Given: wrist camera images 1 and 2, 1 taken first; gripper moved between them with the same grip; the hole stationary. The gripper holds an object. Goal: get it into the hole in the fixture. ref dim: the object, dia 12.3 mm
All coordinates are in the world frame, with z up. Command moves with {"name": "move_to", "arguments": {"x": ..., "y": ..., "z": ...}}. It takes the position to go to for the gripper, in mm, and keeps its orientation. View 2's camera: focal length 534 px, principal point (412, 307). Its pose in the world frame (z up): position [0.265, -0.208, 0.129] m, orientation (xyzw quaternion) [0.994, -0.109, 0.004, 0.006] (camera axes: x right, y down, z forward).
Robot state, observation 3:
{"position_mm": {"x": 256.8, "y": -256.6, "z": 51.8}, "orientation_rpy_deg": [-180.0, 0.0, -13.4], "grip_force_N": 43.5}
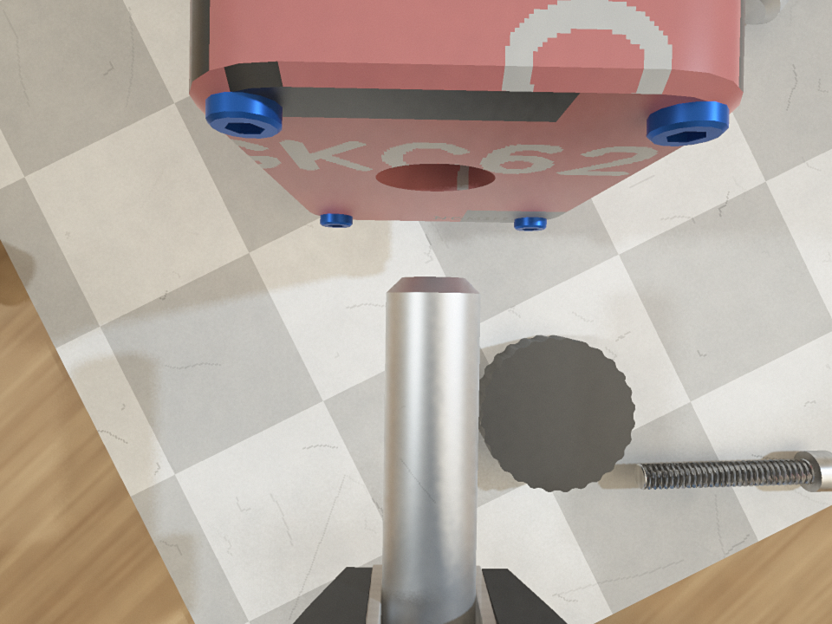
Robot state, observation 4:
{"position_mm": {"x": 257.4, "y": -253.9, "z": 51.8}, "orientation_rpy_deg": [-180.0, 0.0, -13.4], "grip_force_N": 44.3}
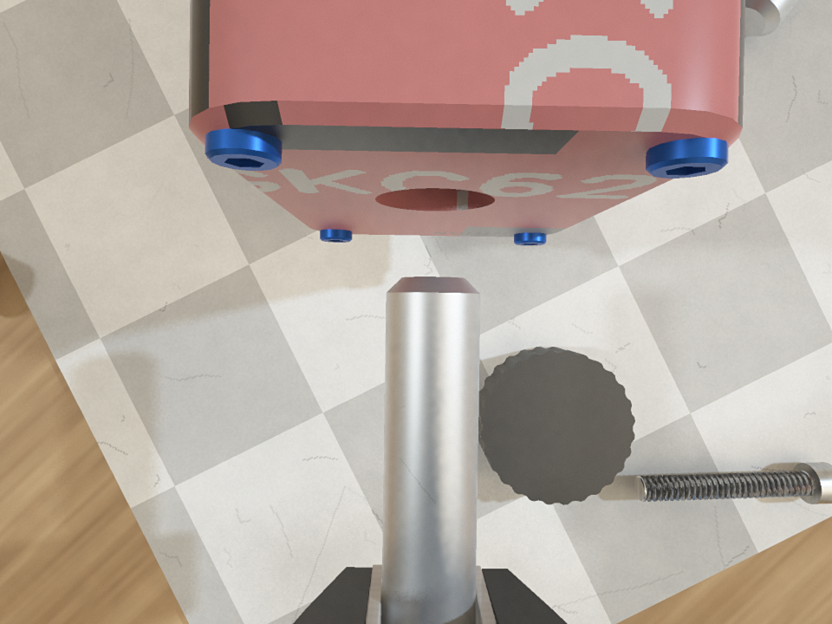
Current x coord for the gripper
257.4

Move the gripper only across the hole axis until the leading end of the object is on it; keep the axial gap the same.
{"name": "move_to", "arguments": {"x": 257.4, "y": -253.9, "z": 52.8}}

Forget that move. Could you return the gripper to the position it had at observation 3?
{"name": "move_to", "arguments": {"x": 256.8, "y": -256.6, "z": 51.8}}

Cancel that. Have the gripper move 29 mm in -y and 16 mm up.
{"name": "move_to", "arguments": {"x": 257.4, "y": -282.9, "z": 67.8}}
